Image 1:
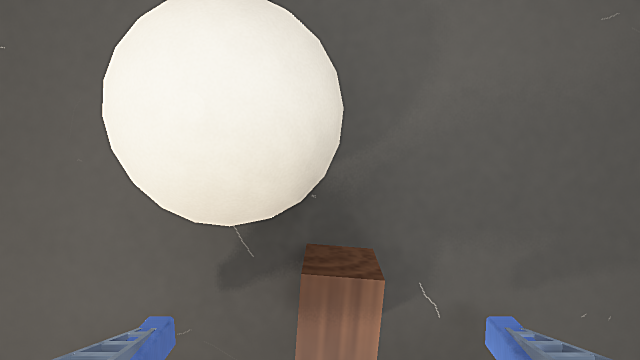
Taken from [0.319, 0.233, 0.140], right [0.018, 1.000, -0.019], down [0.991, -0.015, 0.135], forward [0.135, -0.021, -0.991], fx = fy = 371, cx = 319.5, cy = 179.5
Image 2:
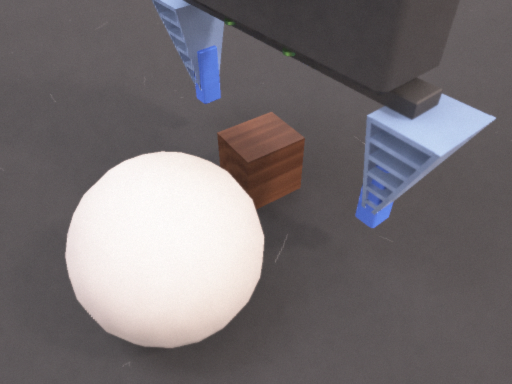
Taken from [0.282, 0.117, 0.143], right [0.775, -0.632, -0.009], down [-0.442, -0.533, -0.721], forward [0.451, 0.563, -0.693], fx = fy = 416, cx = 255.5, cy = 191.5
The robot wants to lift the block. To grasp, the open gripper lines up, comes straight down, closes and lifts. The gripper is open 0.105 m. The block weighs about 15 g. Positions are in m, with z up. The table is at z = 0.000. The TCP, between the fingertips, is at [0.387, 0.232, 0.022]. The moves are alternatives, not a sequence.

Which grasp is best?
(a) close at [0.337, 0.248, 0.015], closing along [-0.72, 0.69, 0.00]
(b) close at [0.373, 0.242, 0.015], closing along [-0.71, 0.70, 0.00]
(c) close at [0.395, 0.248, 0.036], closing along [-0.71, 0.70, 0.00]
(b)
